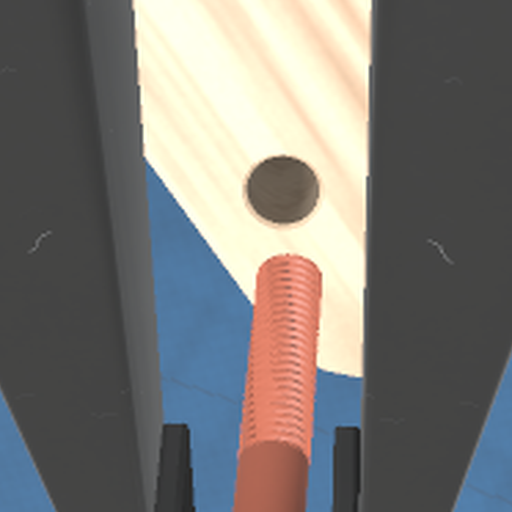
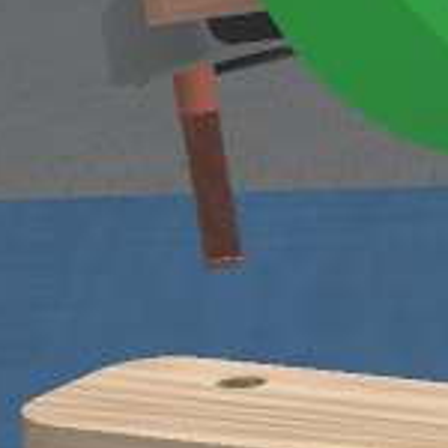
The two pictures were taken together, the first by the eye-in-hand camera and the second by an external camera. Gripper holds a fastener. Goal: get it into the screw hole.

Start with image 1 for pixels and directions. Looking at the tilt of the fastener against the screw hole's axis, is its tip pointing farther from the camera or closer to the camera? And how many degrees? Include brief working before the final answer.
If it were straight, the fastener would be seen about 24° from end-on
It's seen about 45° from end-on
Its back end leans 45 - 24 = 21° farther from the camera, so its tip points closer to the camera
Answer: 21 degrees closer
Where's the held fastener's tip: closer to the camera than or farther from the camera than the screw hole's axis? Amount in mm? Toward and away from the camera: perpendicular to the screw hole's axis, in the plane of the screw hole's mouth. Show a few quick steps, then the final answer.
Image 1: tip at (290, 275), screw hole at (283, 192)
Image 2: tip at (224, 264), screw hole at (241, 381)
Let g be the gap along the axis, d the offset away from image 1's camera, and s the offset to the right in image 1
s ≈ 1.3 mm
In image 1 it looks 7.3 mm out along the axis: 0.38 g + 0.93 d - 0.01 s = 7.3
In image 2 it looks 16.5 mm out along the axis: 0.97 g + 0.24 d - 0.09 s = 16.5
Solving: g = 16.9 mm, d = 1.0 mm
Answer: 1.0 mm farther
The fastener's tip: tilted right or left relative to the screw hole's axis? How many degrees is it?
0 degrees
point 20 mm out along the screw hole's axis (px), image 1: (274, 278)
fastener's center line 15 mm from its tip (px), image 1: (278, 403)
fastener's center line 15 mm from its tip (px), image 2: (207, 160)
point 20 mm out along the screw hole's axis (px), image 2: (235, 243)
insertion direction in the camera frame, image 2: [0.03, 0.98, 0.20]
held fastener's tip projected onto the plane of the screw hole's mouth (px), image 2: (230, 380)
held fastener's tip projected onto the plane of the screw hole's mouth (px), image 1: (295, 202)
